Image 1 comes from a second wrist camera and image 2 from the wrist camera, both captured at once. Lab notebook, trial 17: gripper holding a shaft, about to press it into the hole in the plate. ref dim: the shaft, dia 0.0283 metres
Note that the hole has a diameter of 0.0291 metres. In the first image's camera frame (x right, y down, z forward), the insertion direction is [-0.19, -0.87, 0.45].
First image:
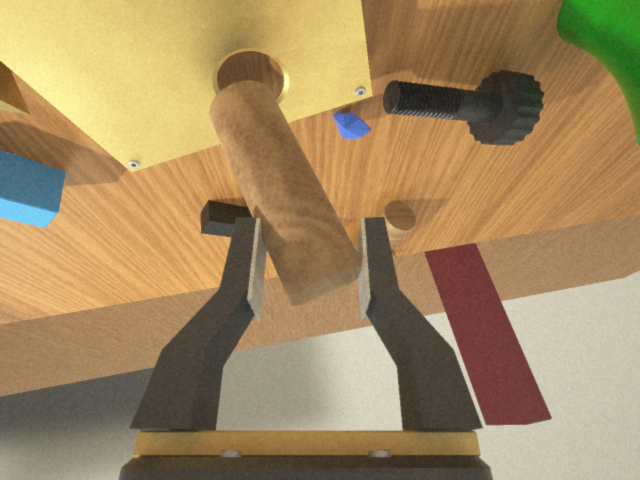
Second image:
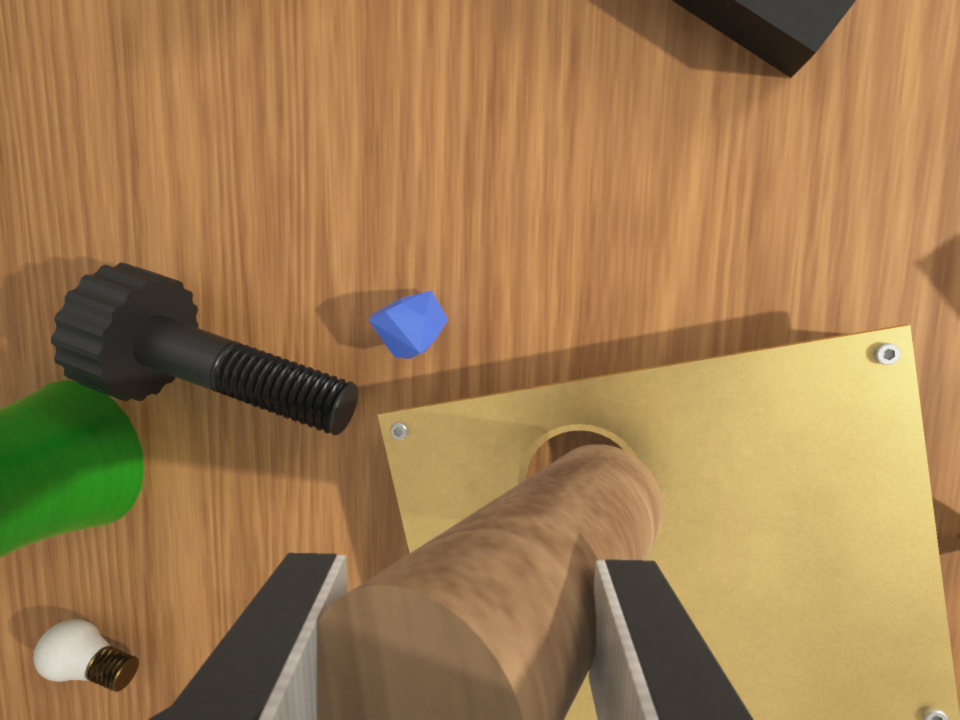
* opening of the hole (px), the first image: (251, 83)
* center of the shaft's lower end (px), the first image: (242, 109)
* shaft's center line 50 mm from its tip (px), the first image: (288, 204)
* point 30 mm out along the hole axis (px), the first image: (259, 134)
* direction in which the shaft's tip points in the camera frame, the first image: [-0.42, -0.84, 0.34]
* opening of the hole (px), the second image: (580, 485)
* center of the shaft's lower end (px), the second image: (601, 503)
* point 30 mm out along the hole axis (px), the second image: (575, 536)
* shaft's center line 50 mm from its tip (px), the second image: (524, 587)
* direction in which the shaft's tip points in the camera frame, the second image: [0.44, -0.05, 0.90]
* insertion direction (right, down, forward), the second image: [0.21, -0.15, 0.97]
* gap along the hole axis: 13.3 mm
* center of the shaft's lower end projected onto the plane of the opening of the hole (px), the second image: (601, 483)
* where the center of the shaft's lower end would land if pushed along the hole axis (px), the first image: (239, 87)

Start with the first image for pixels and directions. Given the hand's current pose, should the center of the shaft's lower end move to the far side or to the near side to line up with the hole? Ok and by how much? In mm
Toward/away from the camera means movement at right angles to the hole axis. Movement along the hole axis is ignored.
near side, 1.5 mm

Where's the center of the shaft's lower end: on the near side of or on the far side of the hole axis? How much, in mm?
far side, 1.5 mm

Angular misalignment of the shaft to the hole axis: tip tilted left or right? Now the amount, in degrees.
left, 15°

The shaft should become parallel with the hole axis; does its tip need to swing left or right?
right

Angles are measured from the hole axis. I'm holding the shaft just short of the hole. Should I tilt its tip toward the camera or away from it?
Away from the camera.

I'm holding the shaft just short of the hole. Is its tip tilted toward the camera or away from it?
Toward the camera.

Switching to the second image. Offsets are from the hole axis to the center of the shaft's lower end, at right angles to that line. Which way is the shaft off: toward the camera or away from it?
Toward the camera, 1.1 mm.

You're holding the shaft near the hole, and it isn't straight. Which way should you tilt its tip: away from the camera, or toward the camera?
toward

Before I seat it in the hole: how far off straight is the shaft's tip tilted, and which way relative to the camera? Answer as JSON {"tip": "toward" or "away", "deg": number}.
{"tip": "away", "deg": 5}
